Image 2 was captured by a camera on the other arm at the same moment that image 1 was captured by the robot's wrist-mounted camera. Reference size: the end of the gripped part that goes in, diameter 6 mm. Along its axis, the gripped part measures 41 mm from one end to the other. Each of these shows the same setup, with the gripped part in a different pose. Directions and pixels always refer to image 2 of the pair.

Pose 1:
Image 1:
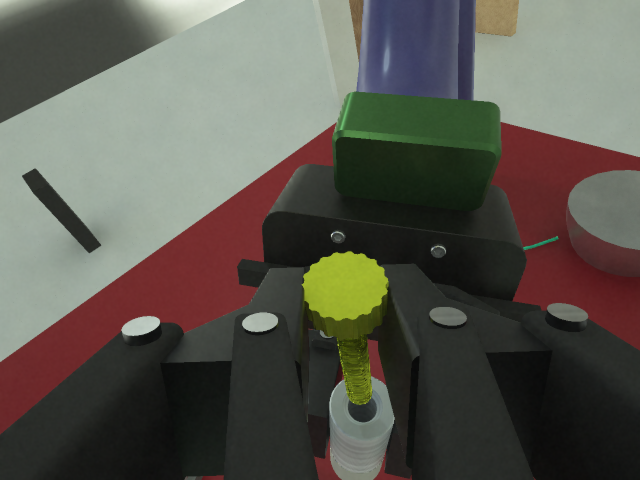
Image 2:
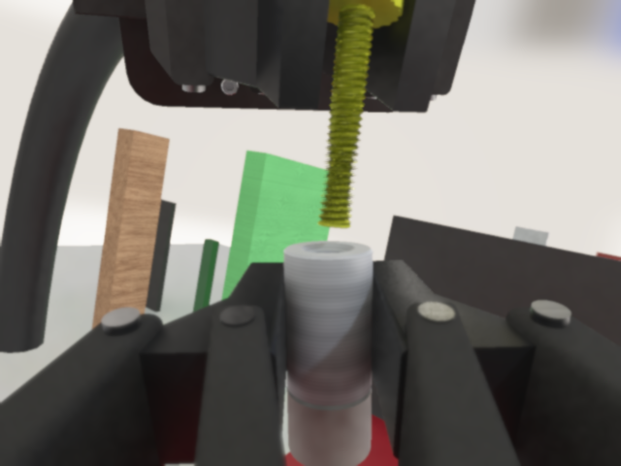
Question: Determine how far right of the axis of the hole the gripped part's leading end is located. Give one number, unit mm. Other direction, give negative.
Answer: +1.1
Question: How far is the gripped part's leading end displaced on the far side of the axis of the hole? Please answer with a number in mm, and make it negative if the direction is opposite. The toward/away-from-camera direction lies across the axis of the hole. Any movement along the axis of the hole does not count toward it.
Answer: -1.0
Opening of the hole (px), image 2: [328, 247]
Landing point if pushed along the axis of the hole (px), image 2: [334, 248]

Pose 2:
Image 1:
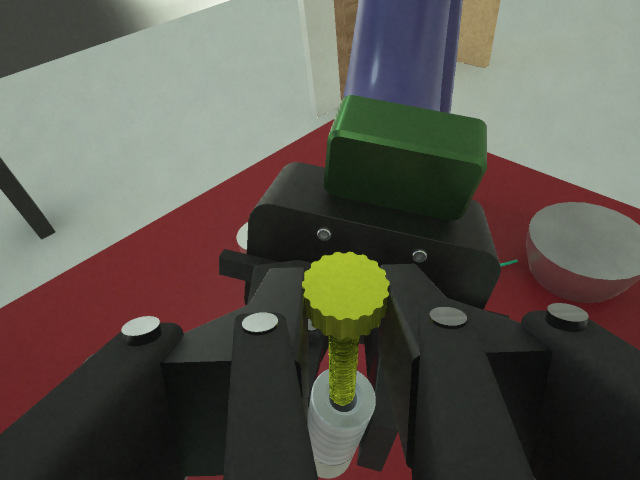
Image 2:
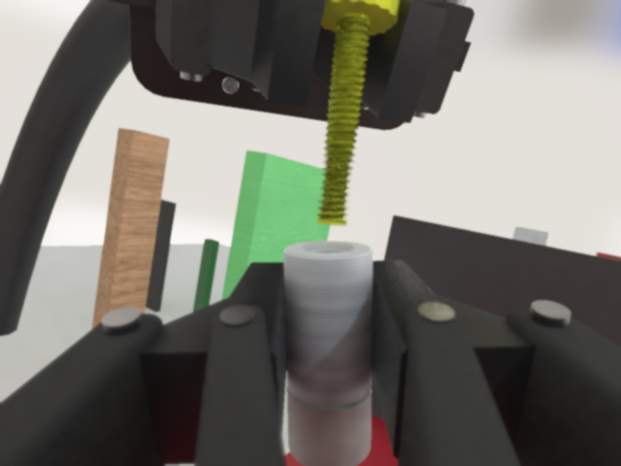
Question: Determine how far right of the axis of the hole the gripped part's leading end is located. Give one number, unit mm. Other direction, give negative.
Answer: +0.6
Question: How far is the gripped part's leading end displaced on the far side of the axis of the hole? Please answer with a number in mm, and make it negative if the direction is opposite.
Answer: +1.7
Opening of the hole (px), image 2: [328, 247]
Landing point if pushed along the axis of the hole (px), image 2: [331, 246]
